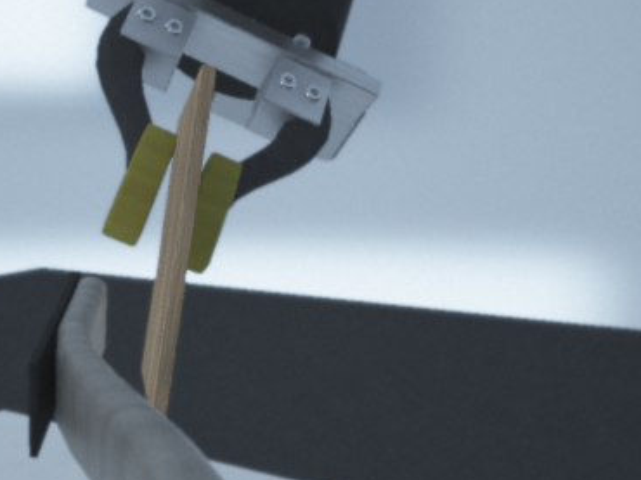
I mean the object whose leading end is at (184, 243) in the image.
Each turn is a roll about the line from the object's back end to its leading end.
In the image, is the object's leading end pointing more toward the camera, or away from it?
Toward

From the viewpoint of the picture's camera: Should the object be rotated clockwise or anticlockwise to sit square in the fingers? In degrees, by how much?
Clockwise, 14°

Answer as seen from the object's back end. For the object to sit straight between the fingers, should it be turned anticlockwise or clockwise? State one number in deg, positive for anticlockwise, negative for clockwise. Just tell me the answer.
14

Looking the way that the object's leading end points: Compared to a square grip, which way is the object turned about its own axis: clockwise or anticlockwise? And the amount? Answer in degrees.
Clockwise, 14°

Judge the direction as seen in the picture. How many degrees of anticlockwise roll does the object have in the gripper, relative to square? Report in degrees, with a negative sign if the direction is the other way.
14
